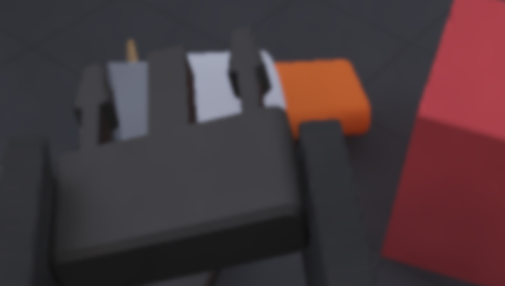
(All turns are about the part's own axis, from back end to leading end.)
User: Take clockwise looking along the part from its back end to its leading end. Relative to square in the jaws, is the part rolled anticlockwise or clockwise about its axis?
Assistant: Anticlockwise

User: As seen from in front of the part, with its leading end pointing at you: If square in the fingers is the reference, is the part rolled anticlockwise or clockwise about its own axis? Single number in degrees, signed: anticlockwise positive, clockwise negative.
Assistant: -13

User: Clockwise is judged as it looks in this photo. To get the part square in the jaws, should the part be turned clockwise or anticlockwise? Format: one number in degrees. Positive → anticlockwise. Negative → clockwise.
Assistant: -13
